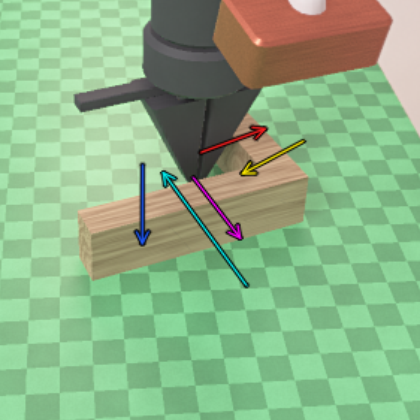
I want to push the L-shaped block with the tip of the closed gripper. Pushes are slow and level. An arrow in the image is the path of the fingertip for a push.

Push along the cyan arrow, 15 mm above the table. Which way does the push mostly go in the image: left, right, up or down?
up

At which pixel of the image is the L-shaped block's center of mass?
[212, 181]

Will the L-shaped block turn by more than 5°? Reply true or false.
true
